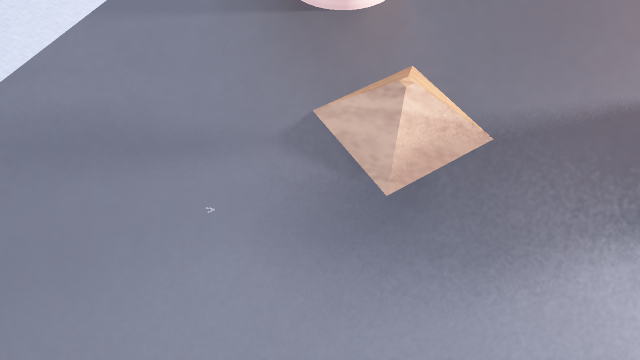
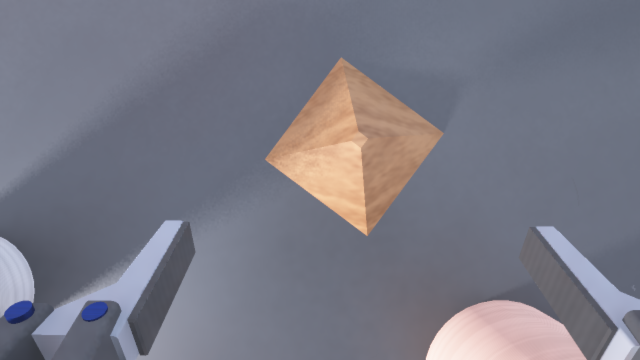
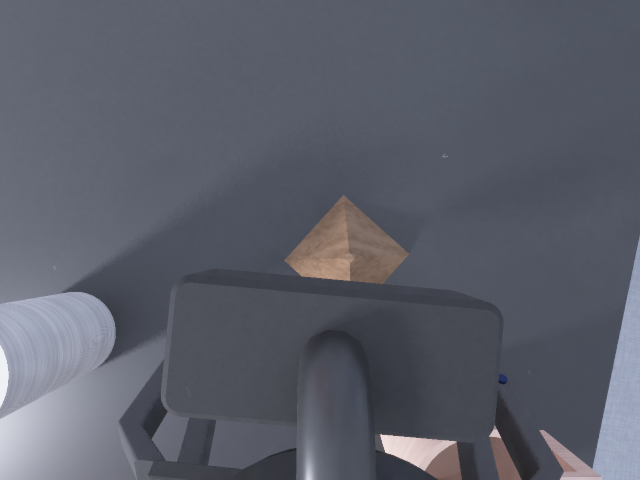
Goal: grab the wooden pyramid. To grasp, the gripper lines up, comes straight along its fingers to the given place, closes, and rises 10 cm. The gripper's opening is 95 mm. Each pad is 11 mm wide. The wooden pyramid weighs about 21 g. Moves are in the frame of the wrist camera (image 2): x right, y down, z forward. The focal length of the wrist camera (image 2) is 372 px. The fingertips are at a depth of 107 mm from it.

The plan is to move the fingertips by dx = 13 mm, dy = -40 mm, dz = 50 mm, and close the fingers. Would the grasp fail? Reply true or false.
true

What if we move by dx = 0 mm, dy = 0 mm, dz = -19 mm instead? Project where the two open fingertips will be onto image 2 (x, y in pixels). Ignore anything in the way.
(165, 249) and (568, 255)

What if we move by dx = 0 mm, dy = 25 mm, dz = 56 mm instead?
(236, 273) and (452, 276)
